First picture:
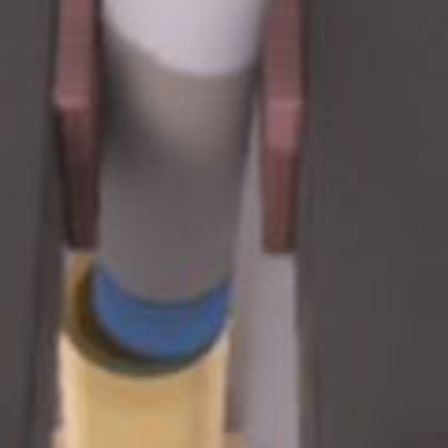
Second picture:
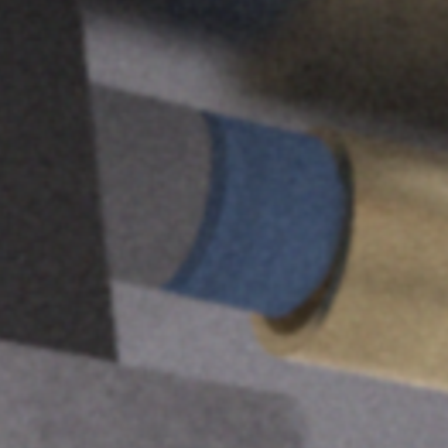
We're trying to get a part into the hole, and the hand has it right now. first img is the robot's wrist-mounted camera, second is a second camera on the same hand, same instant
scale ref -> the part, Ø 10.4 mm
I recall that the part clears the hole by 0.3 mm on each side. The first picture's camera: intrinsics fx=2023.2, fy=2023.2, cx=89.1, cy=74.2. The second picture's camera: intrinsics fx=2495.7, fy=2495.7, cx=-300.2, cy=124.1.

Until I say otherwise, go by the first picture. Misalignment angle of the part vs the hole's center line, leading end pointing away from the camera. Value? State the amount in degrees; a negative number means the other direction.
0

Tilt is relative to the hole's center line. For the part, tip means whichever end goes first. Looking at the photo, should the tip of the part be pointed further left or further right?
It should be pointed further right.
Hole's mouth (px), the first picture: x=143, y=303
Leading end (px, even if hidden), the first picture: x=161, y=304
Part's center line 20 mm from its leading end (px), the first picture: x=174, y=150
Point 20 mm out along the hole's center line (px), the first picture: x=143, y=149
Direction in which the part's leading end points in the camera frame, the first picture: [-0.02, 0.63, 0.78]
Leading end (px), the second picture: x=305, y=229
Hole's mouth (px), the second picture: x=298, y=241
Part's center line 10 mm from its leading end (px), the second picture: x=143, y=191
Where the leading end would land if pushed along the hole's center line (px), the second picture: x=310, y=230
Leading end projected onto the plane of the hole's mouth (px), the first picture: x=161, y=306
